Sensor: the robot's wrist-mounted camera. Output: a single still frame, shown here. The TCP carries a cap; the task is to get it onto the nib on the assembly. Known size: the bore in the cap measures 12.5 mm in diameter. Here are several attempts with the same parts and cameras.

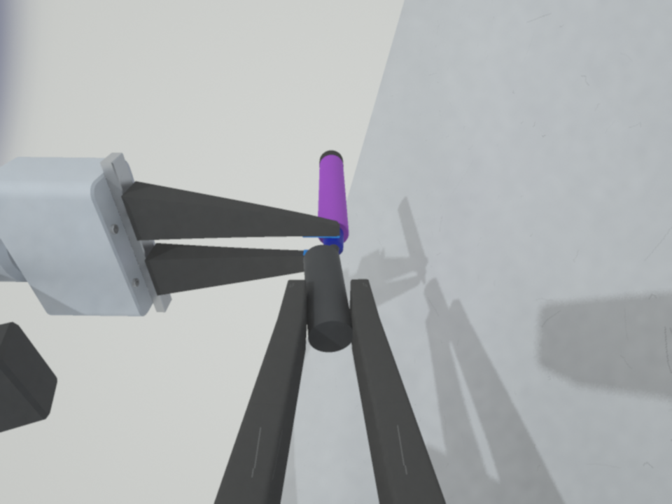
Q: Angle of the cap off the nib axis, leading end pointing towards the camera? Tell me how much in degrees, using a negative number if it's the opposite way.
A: -1

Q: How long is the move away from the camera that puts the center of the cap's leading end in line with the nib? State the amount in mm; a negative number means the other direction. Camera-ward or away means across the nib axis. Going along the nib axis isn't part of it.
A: 12.8

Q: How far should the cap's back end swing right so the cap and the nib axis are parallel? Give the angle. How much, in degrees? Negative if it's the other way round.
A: -5
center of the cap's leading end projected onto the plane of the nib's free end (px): (322, 238)
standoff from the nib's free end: 16.4 mm

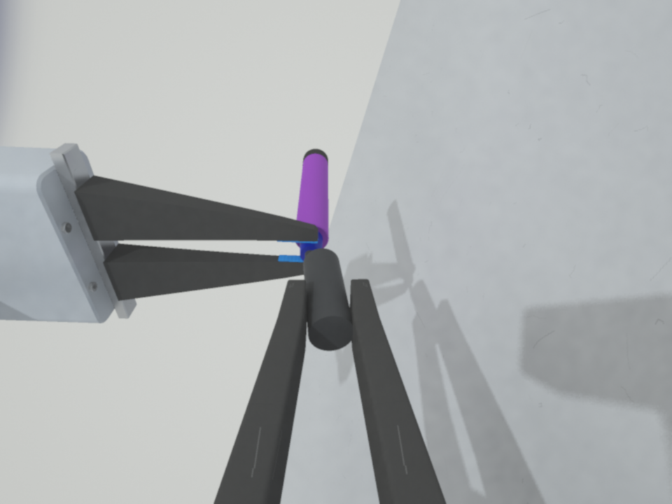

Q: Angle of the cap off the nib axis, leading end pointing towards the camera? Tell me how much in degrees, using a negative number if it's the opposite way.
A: -6

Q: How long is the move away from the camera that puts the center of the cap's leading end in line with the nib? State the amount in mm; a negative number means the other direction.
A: 3.6

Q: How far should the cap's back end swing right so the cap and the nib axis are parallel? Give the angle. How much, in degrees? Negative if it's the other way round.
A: -5
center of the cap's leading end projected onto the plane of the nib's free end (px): (321, 260)
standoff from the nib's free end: 1.9 mm

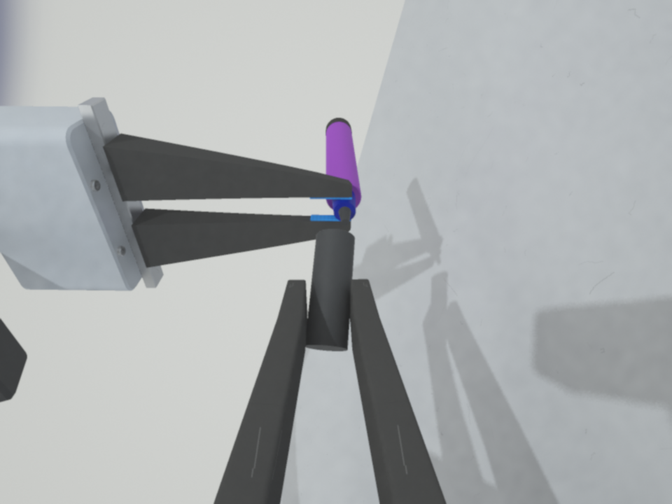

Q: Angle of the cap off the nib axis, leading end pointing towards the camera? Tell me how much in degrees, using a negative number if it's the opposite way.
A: 33

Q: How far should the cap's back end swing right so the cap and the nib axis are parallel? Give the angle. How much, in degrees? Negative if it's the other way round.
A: 7
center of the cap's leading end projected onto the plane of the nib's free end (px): (335, 222)
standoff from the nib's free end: 11.2 mm

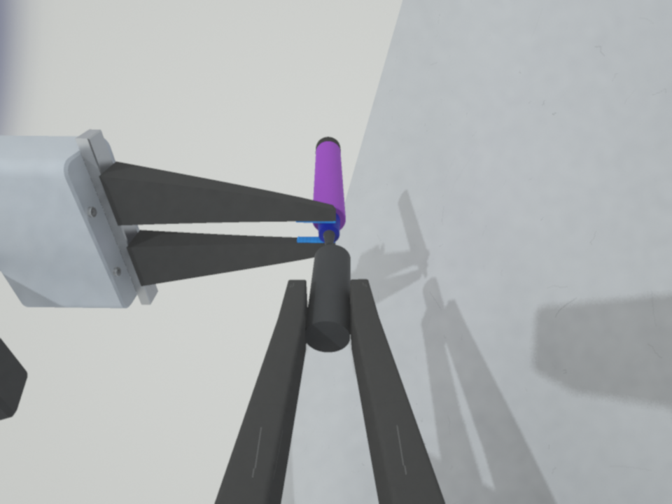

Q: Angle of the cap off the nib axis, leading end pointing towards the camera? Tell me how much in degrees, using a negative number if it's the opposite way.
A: 0

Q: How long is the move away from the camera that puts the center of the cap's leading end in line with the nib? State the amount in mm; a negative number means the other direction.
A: -0.8

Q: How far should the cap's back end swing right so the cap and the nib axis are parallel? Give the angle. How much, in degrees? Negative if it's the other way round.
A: 3
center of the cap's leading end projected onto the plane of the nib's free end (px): (332, 246)
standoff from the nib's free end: 9.3 mm

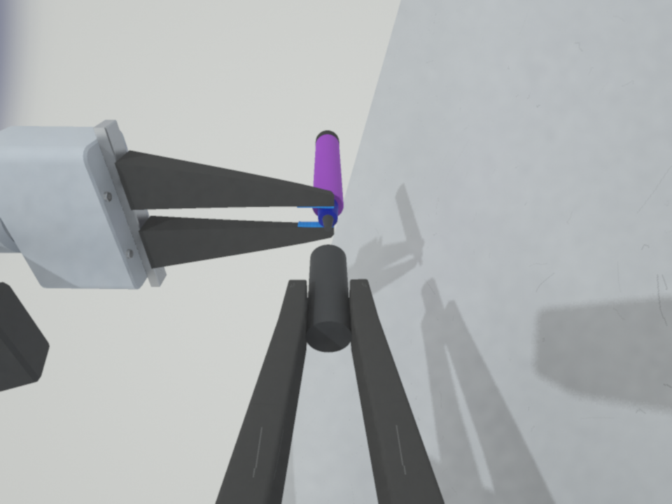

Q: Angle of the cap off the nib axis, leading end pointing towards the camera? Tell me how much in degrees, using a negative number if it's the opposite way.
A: 0

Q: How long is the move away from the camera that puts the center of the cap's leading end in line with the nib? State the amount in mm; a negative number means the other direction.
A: 0.0

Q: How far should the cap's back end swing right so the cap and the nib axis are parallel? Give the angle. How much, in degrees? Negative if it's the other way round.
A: 0
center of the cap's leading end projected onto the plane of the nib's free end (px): (328, 228)
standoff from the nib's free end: 25.1 mm

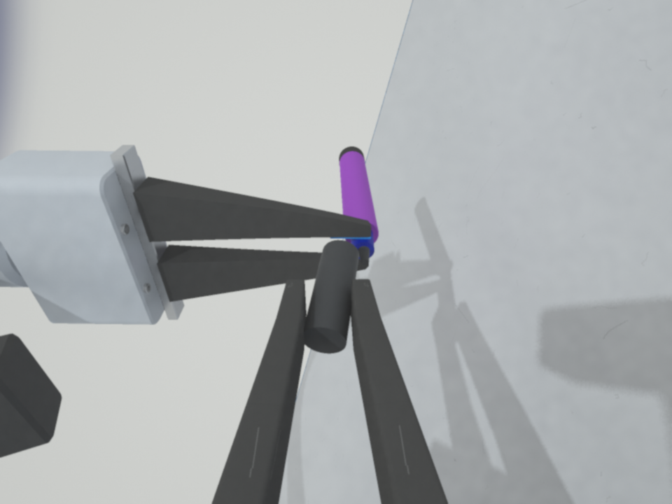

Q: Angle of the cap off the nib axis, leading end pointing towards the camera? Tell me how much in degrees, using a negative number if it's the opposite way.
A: 6

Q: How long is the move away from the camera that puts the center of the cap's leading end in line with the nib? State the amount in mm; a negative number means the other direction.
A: 7.8

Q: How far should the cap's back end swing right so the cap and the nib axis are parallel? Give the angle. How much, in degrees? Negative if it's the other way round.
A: 10
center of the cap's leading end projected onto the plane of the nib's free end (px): (340, 250)
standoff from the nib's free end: 1.8 mm

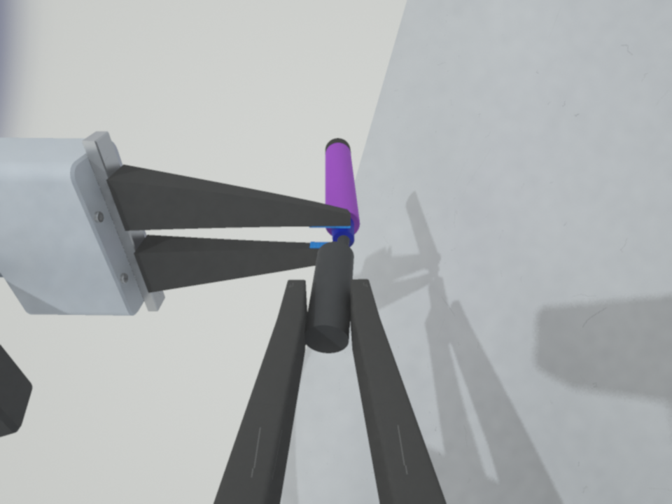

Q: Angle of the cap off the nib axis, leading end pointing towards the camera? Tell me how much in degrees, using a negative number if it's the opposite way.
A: 4

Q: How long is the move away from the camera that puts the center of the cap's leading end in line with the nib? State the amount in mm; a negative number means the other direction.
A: -0.1

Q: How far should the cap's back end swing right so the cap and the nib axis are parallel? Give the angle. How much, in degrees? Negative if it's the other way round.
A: 6
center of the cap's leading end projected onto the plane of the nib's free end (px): (335, 252)
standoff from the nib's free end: 2.5 mm

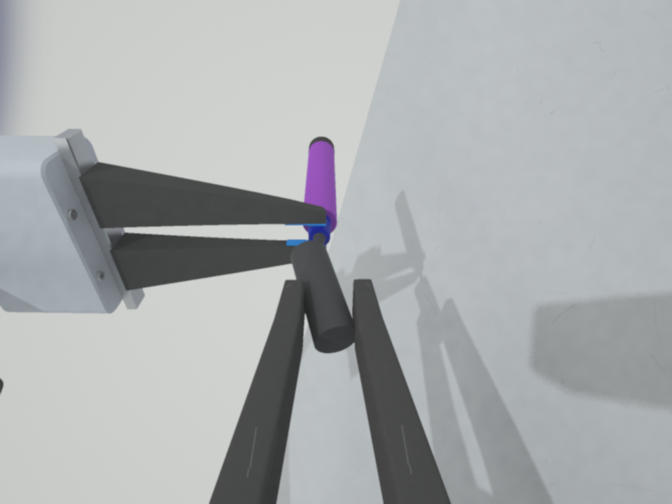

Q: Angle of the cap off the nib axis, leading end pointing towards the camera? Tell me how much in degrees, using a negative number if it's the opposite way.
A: 7

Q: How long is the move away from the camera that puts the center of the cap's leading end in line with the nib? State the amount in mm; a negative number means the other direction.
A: 0.0

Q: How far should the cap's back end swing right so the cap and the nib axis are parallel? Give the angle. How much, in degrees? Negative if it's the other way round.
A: -15
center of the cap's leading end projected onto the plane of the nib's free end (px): (309, 248)
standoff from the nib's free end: 4.1 mm
